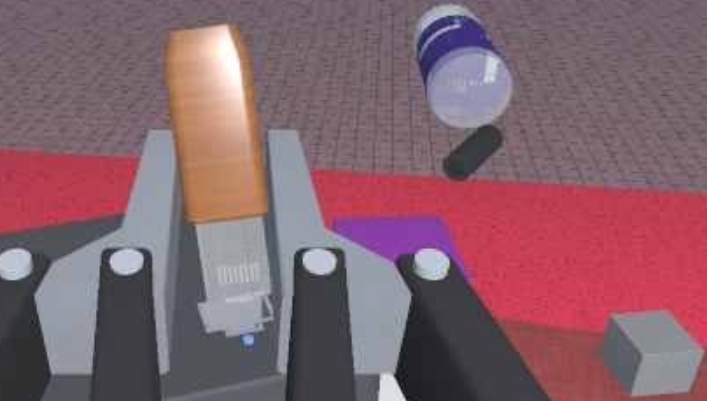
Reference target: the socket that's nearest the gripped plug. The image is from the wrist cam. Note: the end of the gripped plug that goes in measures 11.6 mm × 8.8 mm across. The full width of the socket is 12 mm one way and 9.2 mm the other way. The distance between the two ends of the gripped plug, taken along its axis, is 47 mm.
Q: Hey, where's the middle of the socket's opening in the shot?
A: [236, 311]
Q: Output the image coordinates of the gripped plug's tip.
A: [239, 291]
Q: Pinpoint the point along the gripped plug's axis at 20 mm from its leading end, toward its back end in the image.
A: [224, 184]
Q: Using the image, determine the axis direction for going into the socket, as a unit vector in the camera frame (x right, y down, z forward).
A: [0.04, 0.87, 0.49]
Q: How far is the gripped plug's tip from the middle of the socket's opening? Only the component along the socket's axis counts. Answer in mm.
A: 8.4 mm
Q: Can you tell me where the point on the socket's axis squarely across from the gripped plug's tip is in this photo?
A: [235, 276]
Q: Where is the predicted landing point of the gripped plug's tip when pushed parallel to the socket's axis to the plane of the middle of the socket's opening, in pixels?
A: [241, 327]
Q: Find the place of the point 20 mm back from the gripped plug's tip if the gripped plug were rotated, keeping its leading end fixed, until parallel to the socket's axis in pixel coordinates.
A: [236, 196]
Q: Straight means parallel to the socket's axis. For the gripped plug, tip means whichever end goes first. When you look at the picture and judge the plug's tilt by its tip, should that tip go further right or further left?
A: The tip should go further left.
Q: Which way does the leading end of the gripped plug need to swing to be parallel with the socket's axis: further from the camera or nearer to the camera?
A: Further
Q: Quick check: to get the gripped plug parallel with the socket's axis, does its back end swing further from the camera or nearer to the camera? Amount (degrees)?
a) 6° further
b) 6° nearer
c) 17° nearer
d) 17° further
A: c
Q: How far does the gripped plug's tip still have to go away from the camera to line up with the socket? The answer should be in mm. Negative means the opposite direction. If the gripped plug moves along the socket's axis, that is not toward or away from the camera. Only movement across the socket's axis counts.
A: 4.7
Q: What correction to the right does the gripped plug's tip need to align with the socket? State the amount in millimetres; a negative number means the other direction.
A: -0.8
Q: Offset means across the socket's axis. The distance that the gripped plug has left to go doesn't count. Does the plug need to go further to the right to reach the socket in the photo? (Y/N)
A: N
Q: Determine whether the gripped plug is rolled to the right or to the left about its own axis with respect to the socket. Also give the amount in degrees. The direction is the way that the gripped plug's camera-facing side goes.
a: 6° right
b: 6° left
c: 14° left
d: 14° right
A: c
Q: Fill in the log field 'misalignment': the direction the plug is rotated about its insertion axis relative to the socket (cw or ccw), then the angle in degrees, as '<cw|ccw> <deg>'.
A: cw 14
